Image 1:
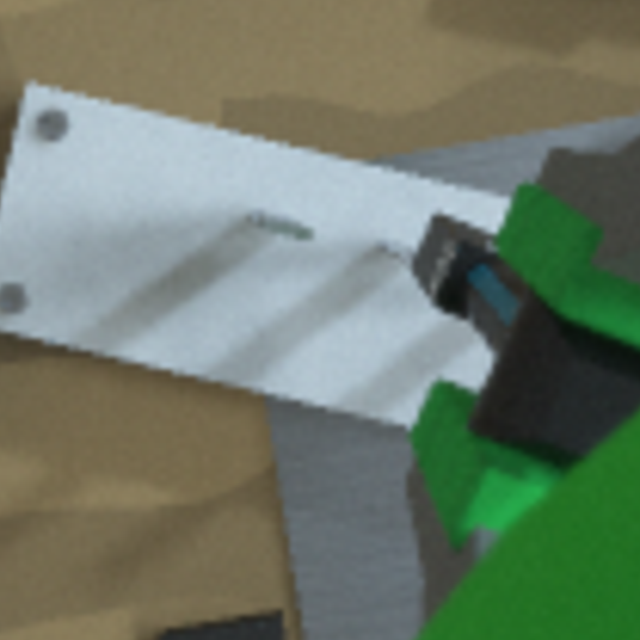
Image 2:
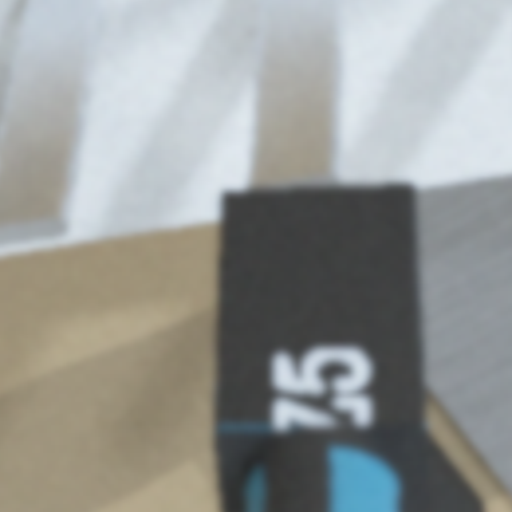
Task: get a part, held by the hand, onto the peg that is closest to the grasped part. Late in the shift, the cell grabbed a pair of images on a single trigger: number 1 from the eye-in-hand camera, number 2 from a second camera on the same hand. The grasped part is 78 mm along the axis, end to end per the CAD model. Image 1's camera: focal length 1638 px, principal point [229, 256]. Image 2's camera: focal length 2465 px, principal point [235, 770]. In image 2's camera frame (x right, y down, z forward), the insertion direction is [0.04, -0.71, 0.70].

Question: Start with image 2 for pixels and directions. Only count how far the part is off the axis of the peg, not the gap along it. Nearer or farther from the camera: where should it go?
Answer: farther

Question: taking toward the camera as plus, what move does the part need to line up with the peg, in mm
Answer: -2.4 mm

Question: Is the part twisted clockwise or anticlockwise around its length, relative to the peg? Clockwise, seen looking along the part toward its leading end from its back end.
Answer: Clockwise

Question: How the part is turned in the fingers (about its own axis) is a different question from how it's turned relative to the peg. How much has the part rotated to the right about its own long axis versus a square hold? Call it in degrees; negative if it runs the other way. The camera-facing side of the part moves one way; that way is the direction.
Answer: 0

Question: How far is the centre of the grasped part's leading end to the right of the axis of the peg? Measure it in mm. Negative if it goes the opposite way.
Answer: 2.0

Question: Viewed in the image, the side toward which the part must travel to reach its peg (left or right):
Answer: Left

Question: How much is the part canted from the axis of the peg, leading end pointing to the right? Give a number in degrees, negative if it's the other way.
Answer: -2

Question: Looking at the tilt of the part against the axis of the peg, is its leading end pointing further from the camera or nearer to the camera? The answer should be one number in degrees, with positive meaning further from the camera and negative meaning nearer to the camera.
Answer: -6

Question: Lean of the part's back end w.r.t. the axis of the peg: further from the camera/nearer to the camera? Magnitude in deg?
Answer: 6° further
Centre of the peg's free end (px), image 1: [437, 265]
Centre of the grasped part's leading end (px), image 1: [470, 259]
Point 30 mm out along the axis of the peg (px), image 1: [476, 280]
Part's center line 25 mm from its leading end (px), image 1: [502, 296]
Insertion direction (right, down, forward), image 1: [-0.02, -0.06, 1.00]
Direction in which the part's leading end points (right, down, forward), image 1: [0.00, -0.16, 0.99]
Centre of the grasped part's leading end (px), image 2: [319, 230]
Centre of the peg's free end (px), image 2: [293, 190]
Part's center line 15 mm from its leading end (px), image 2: [321, 374]
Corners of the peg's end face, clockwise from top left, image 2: [244, 187], [338, 172], [342, 193], [249, 208]
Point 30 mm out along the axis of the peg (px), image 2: [280, 439]
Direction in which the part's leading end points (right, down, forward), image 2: [0.02, -0.78, 0.62]
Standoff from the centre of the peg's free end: 8.8 mm
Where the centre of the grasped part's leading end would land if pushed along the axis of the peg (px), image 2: [322, 163]
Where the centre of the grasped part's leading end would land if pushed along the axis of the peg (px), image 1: [459, 256]

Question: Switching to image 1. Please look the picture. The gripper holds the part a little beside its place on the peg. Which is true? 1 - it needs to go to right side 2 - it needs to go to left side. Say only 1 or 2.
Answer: 2

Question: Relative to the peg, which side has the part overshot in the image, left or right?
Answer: Right

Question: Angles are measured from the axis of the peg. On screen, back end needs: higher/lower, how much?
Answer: Higher, 6°
